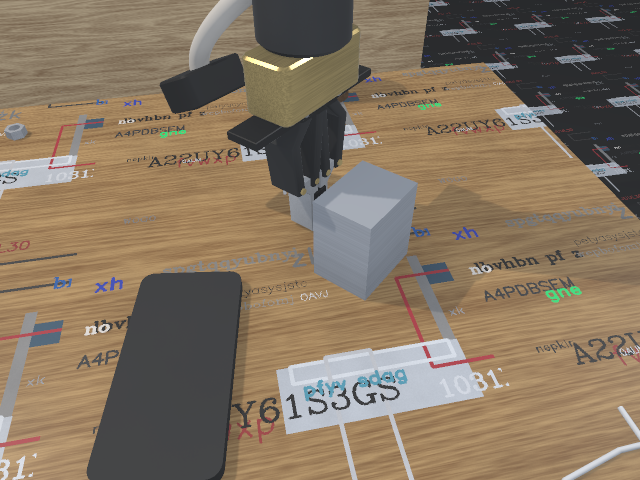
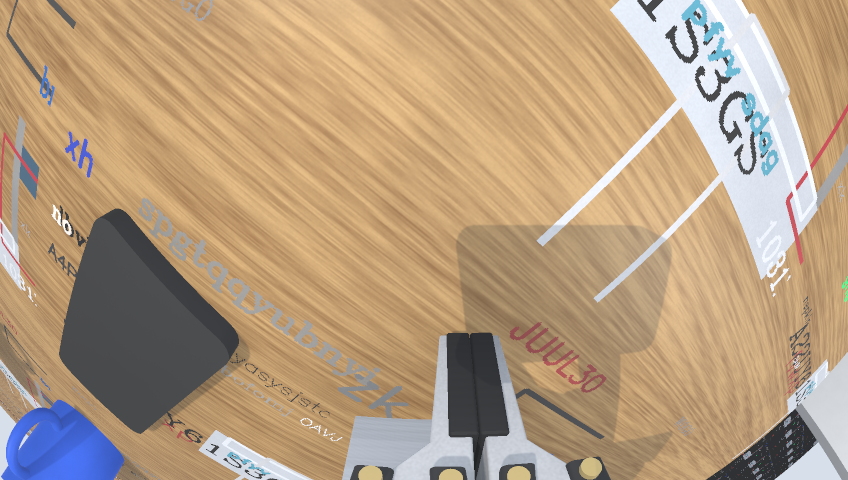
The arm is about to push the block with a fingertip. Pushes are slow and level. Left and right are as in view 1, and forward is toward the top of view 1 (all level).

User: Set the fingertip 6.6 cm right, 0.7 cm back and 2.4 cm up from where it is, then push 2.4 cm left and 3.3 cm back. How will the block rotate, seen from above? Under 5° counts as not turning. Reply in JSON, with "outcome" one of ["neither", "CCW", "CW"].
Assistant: {"outcome": "neither"}
